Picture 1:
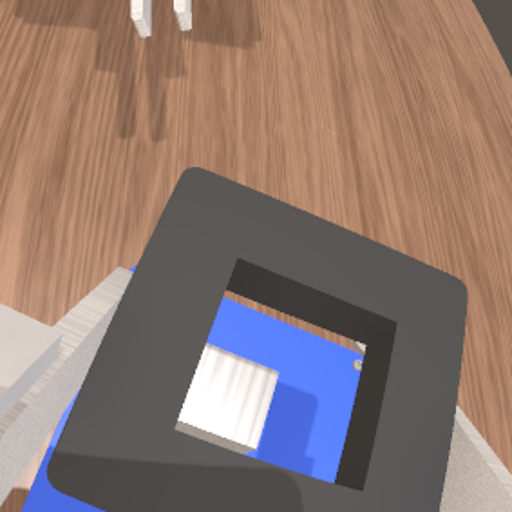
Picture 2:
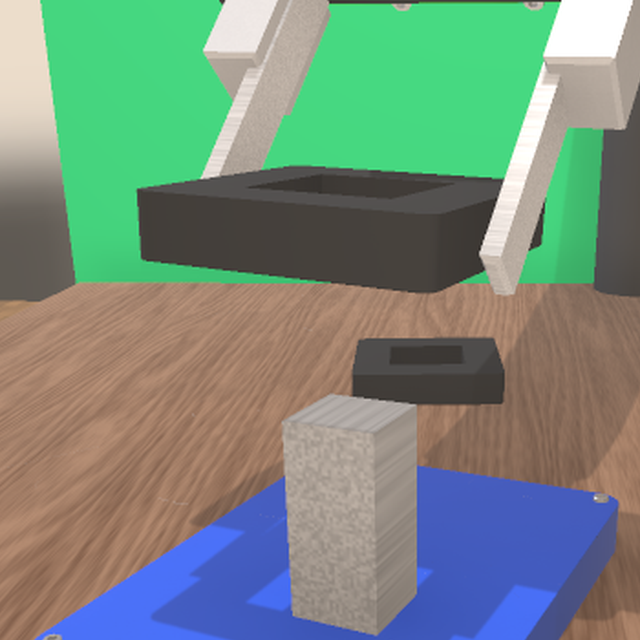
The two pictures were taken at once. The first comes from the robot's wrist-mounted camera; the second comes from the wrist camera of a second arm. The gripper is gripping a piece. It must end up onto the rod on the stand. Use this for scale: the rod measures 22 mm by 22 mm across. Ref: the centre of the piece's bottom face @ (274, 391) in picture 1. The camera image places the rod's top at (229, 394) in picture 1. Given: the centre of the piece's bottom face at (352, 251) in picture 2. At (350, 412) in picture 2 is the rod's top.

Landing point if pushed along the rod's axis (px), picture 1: (228, 420)
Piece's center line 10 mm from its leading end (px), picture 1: (291, 377)
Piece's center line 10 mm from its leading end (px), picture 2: (352, 203)
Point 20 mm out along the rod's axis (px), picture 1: (253, 375)
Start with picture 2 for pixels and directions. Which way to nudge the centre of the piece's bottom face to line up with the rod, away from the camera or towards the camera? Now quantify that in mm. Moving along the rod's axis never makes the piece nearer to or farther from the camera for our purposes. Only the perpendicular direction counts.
Towards, 6.7 mm
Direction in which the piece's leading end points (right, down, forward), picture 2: [-0.02, 0.92, 0.39]
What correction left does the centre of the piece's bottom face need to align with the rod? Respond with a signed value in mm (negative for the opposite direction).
1.3
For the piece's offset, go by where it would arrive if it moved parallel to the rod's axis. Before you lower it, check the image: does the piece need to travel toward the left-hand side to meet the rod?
Yes
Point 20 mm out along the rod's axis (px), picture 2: (348, 322)
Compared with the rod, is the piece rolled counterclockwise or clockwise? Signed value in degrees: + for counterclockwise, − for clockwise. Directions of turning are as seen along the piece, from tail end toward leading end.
0.0
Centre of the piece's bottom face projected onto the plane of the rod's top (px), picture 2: (356, 403)
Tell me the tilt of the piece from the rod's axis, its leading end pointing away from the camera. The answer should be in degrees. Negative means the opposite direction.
0.7
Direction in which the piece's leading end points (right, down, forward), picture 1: [-0.25, 0.48, 0.84]
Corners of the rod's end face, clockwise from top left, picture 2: (281, 421), (330, 394), (416, 404), (373, 433)
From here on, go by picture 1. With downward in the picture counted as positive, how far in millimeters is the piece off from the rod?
+6.8 mm
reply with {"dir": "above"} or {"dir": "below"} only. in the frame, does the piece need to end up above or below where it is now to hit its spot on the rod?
{"dir": "above"}
